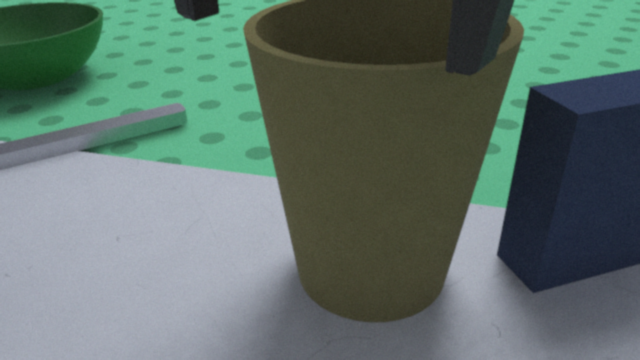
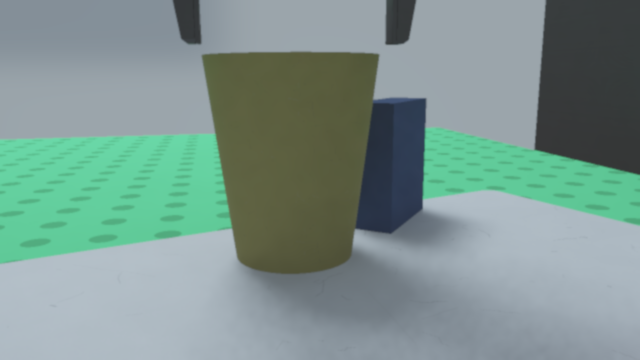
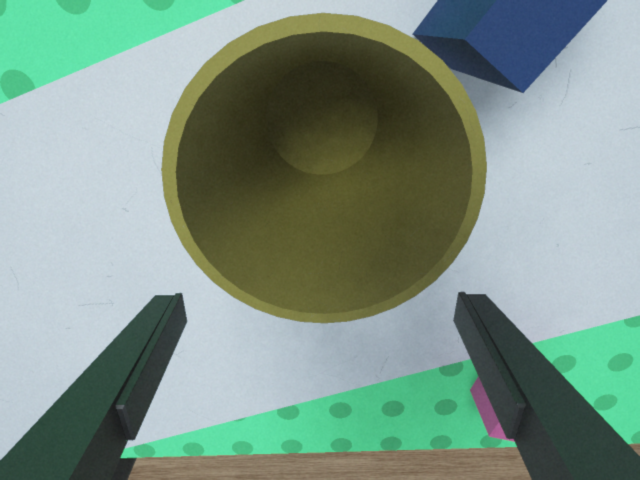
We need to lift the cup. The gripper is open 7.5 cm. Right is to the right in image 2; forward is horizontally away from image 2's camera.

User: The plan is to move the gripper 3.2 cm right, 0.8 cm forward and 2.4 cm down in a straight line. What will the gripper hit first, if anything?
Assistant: The cup
